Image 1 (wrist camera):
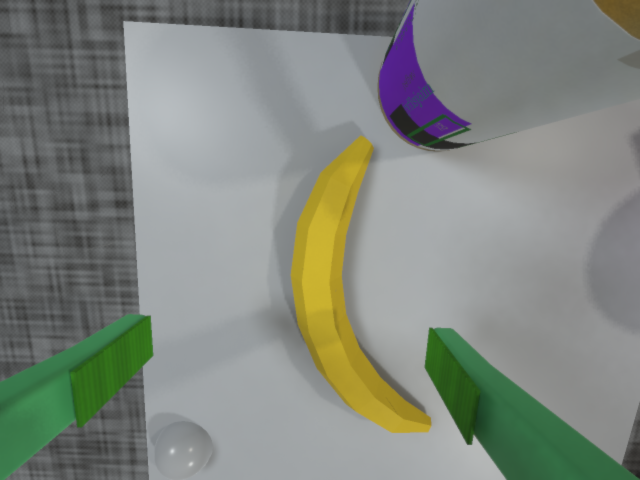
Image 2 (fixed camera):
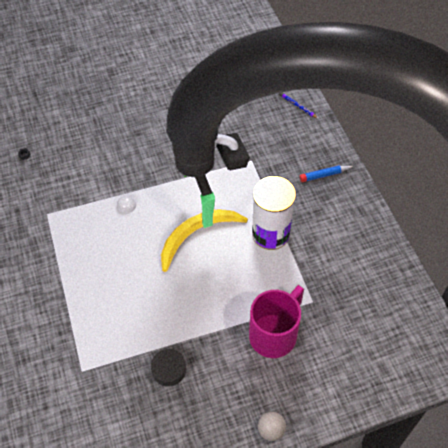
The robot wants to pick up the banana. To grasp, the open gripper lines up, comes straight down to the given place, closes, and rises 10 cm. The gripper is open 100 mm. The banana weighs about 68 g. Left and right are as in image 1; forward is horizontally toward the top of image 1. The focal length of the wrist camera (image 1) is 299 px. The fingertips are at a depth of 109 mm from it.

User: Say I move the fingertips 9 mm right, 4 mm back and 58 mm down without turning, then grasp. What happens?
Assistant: It's held firmly, and lifts cleanly.

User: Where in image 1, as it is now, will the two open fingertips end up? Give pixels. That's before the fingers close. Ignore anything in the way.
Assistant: (227, 291) and (406, 299)
